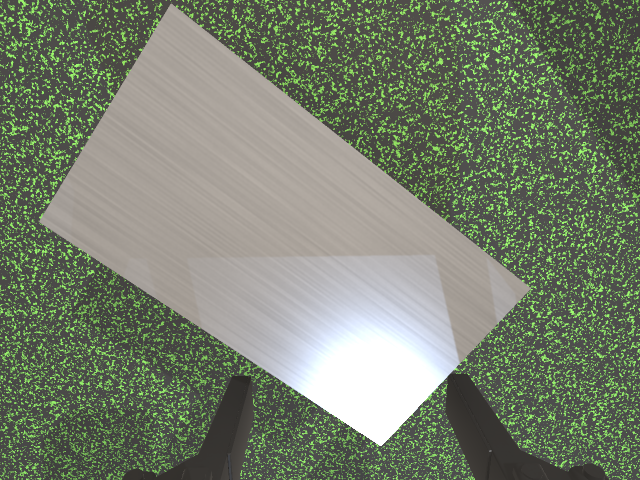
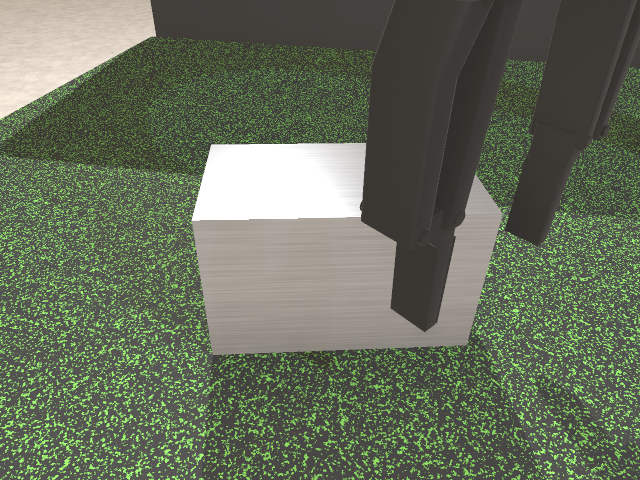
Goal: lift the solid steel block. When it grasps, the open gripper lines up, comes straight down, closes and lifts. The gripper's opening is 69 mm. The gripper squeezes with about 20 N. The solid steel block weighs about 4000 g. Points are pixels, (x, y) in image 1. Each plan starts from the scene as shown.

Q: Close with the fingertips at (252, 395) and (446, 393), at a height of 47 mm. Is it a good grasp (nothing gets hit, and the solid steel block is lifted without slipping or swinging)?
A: No.

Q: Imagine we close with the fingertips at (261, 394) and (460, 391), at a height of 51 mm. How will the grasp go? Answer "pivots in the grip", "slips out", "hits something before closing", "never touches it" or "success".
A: slips out
